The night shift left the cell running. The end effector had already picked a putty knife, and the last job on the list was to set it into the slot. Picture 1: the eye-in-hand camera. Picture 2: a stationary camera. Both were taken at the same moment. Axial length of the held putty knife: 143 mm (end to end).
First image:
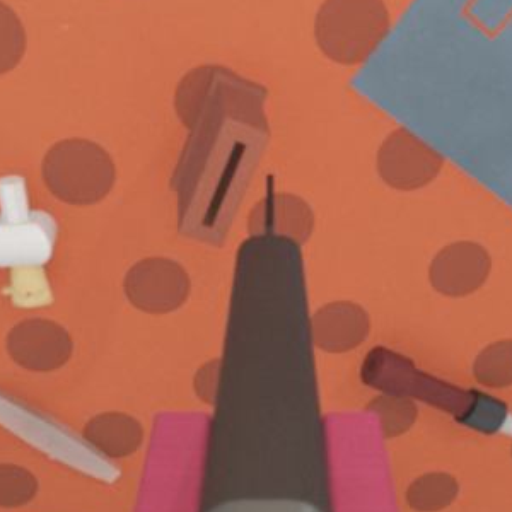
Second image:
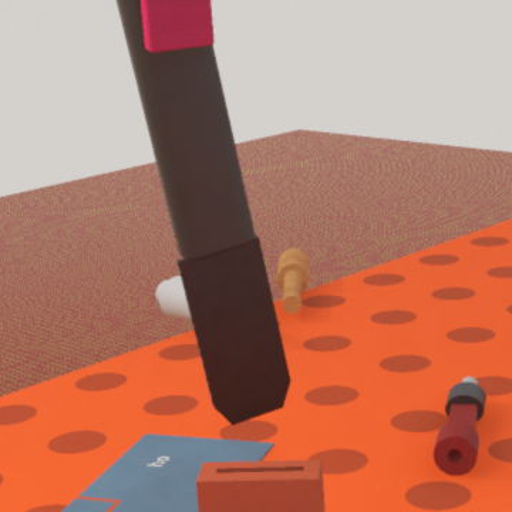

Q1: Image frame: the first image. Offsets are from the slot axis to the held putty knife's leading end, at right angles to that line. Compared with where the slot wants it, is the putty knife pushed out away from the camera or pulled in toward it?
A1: Pushed out
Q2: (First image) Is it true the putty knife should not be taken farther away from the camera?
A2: Yes
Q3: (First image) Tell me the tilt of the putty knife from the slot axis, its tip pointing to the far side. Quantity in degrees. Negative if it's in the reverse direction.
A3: +11
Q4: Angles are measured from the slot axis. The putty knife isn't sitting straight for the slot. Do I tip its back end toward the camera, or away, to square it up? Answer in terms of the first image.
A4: Away
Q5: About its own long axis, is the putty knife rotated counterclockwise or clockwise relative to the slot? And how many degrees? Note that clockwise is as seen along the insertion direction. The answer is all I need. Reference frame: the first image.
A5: counterclockwise, 23 deg
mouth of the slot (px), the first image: (223, 185)
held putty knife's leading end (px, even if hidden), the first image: (270, 214)
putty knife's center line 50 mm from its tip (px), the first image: (269, 277)
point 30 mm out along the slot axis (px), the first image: (229, 234)
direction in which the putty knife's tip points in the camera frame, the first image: [0.00, -0.32, 0.95]
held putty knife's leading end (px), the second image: (257, 415)
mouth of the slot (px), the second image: (259, 469)
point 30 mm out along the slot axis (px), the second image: (253, 372)
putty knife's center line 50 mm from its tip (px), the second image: (222, 267)
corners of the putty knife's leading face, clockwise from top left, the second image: (231, 424), (282, 406), (283, 407), (232, 425)
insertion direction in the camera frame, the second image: [0.06, 0.98, 0.20]
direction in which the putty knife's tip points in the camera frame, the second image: [0.19, 0.92, 0.34]
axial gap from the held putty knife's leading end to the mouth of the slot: 12 mm
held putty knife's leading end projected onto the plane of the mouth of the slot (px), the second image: (260, 453)
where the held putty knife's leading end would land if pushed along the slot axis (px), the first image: (266, 196)
